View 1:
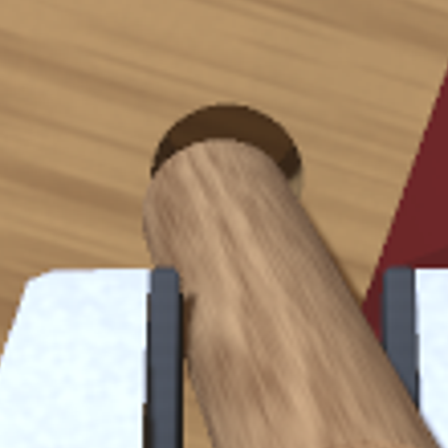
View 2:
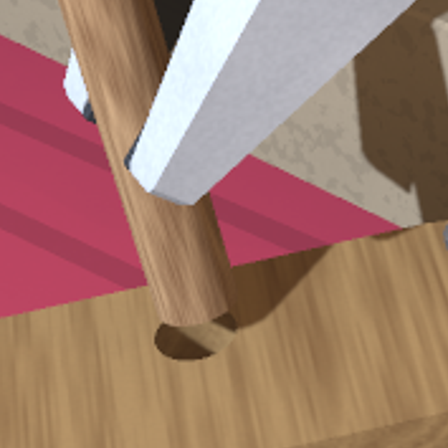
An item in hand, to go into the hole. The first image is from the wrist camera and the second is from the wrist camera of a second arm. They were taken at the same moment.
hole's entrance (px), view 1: [227, 178]
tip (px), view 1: [218, 213]
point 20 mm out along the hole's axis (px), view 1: [219, 285]
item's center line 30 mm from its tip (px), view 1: [301, 402]
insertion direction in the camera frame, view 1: [0.00, -0.39, 0.92]
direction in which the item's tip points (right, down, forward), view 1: [-0.17, -0.38, 0.91]
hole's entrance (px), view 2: [195, 333]
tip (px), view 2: [197, 303]
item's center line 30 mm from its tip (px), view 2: [127, 71]
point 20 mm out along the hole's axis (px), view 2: [161, 197]
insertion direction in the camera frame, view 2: [0.16, 0.75, 0.64]
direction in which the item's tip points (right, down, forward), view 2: [0.23, 0.83, 0.51]
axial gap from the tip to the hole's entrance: 4 mm
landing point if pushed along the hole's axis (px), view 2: [205, 331]
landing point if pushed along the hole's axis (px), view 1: [220, 192]
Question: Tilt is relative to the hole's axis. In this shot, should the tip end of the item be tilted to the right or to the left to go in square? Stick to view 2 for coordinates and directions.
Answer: It should be tilted to the left.
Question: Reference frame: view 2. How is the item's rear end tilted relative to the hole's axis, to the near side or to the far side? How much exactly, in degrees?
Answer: far side, 9 degrees
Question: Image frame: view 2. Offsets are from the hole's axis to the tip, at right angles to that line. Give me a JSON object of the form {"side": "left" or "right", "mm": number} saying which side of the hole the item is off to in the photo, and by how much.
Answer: {"side": "right", "mm": 1}
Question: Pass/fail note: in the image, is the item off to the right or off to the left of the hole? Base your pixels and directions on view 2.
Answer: Off to the right
